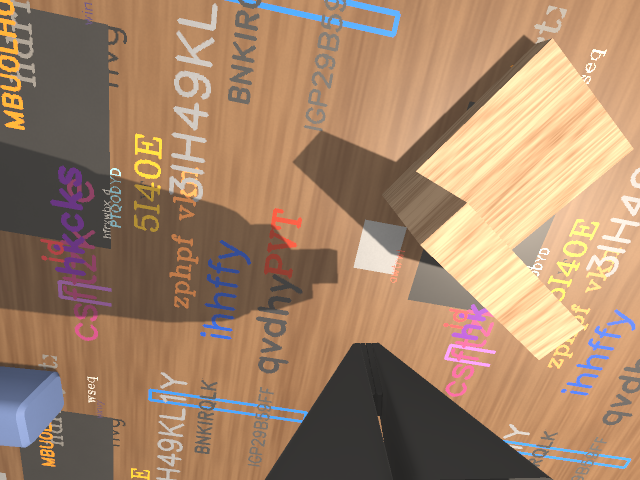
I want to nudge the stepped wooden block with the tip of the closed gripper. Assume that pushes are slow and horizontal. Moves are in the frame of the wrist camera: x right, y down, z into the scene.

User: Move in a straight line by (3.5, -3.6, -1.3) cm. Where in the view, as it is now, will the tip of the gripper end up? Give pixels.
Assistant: (474, 257)

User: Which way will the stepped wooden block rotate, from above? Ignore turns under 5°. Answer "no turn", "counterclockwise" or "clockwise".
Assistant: no turn

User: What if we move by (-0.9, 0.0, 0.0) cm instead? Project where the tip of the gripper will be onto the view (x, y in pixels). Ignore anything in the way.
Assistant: (342, 352)

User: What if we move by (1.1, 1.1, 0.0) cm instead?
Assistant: (394, 383)

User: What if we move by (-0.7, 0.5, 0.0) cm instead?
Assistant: (345, 365)

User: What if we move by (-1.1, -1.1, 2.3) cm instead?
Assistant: (332, 310)
